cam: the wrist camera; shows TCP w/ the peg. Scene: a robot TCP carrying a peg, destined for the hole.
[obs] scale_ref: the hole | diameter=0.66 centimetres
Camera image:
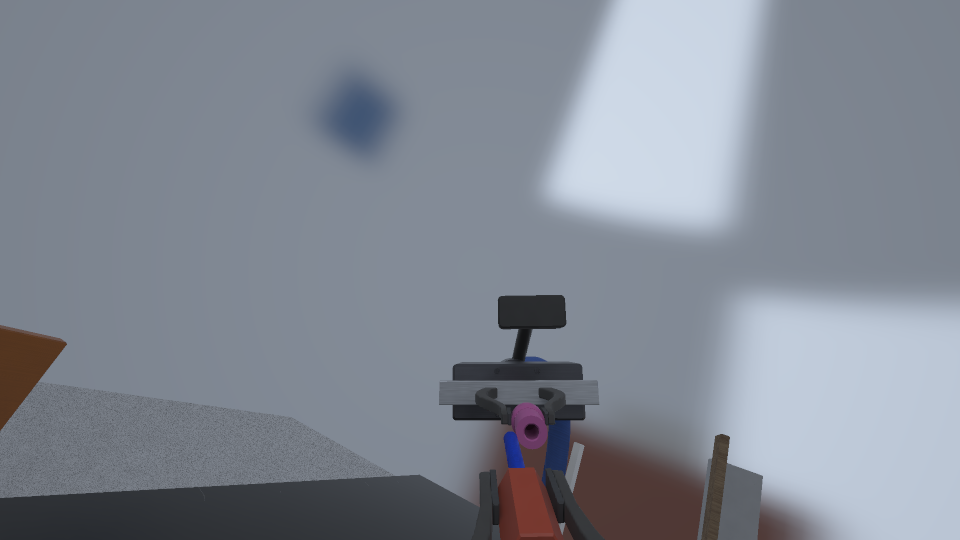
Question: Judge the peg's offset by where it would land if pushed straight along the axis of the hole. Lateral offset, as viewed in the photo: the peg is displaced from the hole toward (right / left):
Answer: Left
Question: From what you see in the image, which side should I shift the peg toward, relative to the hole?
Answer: The right
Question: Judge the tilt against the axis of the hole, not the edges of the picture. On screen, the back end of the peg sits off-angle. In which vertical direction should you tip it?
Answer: Up
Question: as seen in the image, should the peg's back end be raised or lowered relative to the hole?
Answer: it should be raised.
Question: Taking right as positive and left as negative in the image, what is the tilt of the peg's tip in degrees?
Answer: -4°
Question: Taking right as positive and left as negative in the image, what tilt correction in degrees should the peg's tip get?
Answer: 4°
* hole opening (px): (531, 432)
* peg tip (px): (510, 438)
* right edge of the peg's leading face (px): (517, 438)
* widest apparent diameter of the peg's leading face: 14 px
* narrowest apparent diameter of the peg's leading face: 14 px
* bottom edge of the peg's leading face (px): (510, 445)
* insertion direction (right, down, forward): [0.06, 0.21, 0.98]
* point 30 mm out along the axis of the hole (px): (538, 450)
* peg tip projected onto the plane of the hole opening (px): (509, 432)
